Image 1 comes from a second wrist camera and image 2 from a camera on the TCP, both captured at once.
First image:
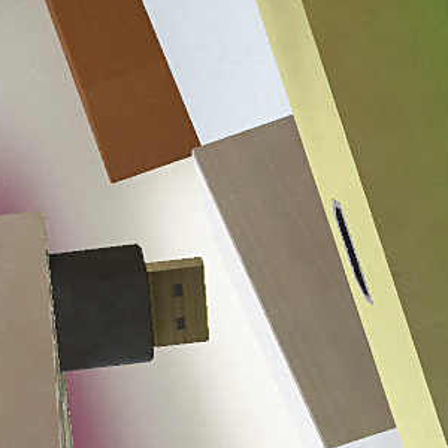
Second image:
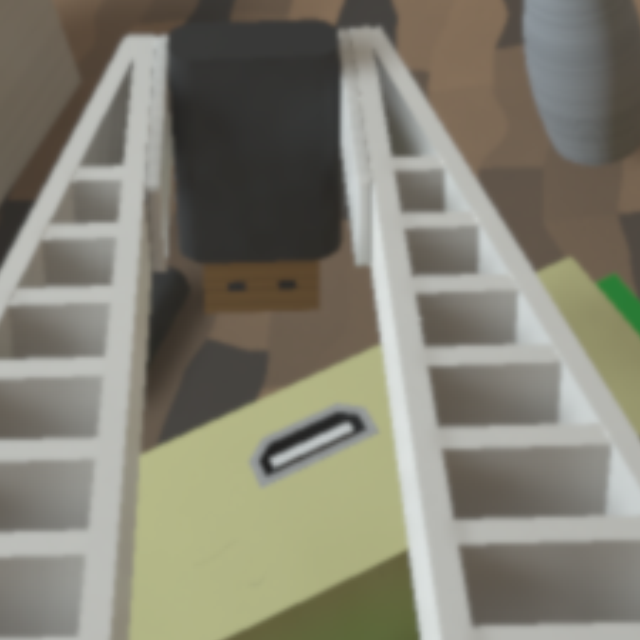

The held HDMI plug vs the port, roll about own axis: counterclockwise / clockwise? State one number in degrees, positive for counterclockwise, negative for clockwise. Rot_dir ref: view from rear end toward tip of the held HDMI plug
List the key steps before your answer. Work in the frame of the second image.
Across its tip, its midline runs from [205, 302] to [319, 299]
Matched to the port, that would run from [208, 315] to [314, 287]
So it's rolled about 19° clockwise
Answer: -19

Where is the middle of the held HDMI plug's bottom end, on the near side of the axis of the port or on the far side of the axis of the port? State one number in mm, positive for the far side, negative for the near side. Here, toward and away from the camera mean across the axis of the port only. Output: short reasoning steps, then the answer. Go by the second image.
The second image: tip at [262, 301], port at [310, 440]
The first image: tip at [204, 296], port at [350, 250]
Let g be the gap along the axis, d the offset away from the second image's camera, and s the offset to the right in the second image
s ≈ -0.6 mm
In the second image it looks 17.1 mm out along the axis: 0.66 g + 0.75 d = 17.1
In the first image it looks 23.1 mm out along the axis: 0.98 g + 0.17 d - 0.08 s = 23.1
Solving: g = 23.1 mm, d = 2.5 mm
Answer: 2.5

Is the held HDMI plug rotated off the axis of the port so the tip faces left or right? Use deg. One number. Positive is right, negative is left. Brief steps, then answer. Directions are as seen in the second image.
Tip at [262, 301]
30 mm back along its center line: [254, 95]
If it were straight, that would be at [203, 113]
The difference has a component of 54.3 px right
At about 8.73 px/mm, that's 54.3 / 8.73 = 6.2 mm
Its rear end leans asin(6.2 / 30) = 12° that way, so its tip points left
Answer: -12
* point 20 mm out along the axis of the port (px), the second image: [276, 331]
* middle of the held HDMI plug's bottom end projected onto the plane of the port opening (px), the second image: [301, 427]
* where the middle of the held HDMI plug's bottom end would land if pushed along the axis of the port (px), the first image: [346, 248]
